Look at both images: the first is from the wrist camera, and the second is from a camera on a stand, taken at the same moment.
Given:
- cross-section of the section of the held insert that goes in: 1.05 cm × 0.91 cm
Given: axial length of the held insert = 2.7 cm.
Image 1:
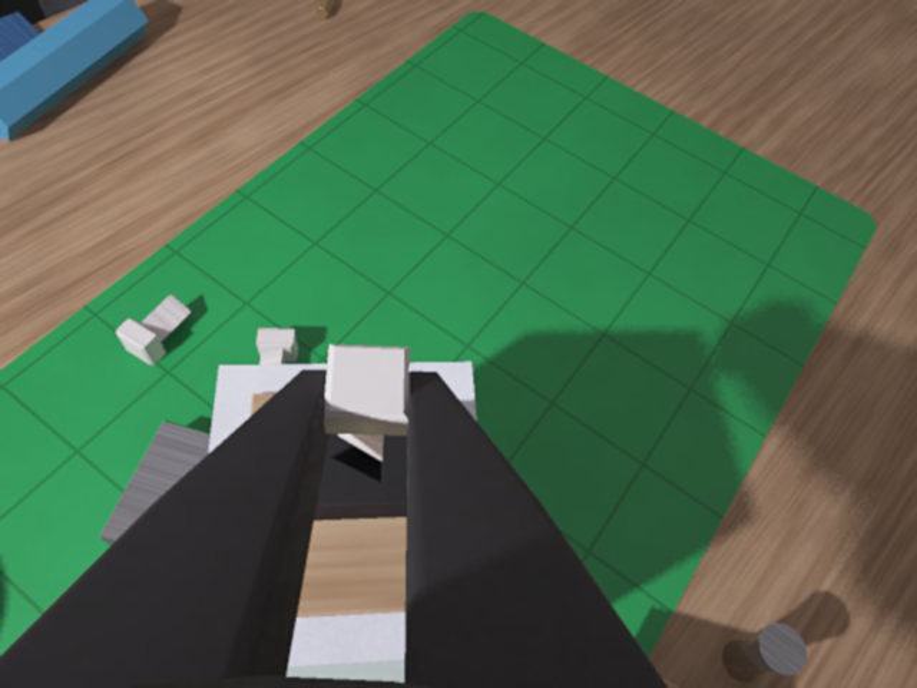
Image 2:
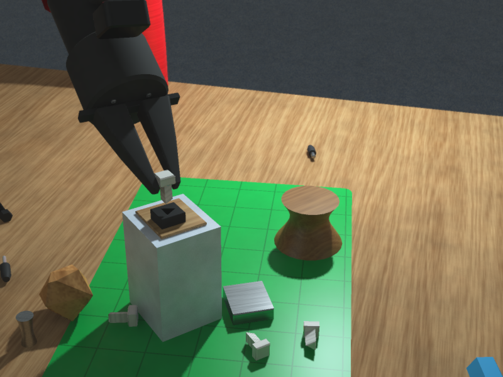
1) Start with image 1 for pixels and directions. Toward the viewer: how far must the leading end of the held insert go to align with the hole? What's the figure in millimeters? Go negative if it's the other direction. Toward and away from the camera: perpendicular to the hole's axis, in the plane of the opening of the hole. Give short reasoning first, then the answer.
Image 1: tip at (367, 437), hole at (365, 455)
Image 2: tip at (166, 201), hole at (167, 210)
Let g be the gap along the axis, d the offset away from image 1's camera, and s the offset to the right in image 1
s ≈ 0.8 mm
In image 1 it looks 3.7 mm out along the axis: 0.38 g + 0.93 d - 0.01 s = 3.7
In image 2 it looks 8.1 mm out along the axis: 0.86 g - 0.45 d - 0.25 s = 8.1
Solving: g = 9.7 mm, d = 0.0 mm
=> 0.0
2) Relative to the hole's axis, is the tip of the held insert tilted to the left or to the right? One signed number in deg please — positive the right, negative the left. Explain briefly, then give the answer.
Tip at (367, 437)
20 mm back along its center line: (368, 396)
If it were straight, that would be at (365, 392)
The difference has a component of 2.3 px to the right
At about 5.59 px/mm, that's 2.3 / 5.59 = 0.4 mm
Its upper end leans asin(0.4 / 20) = 1° that way, so its tip points to the left
=> -1
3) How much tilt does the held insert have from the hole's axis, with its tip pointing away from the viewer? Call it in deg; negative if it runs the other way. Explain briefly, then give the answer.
If it were straight, the held insert would be seen about 24° from end-on
It's seen about 22° from end-on
Its upper end leans 24 - 22 = 2° toward the viewer, so its tip points away from the viewer
=> 2
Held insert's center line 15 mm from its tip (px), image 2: (165, 186)
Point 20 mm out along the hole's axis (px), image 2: (166, 190)
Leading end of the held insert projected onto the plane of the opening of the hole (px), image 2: (167, 210)
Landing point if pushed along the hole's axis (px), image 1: (368, 455)
